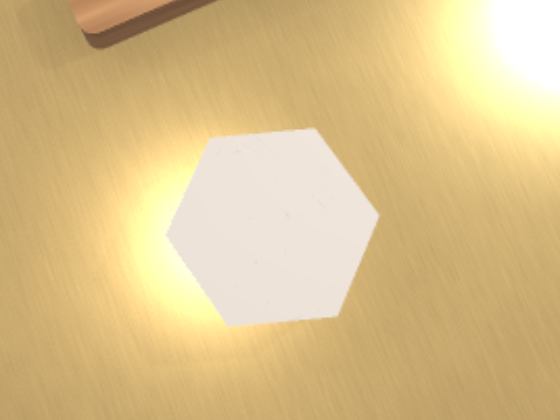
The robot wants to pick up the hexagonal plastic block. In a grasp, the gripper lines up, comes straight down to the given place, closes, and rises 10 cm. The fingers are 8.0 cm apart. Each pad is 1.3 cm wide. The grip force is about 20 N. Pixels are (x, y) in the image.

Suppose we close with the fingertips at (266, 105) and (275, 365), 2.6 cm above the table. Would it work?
Yes.
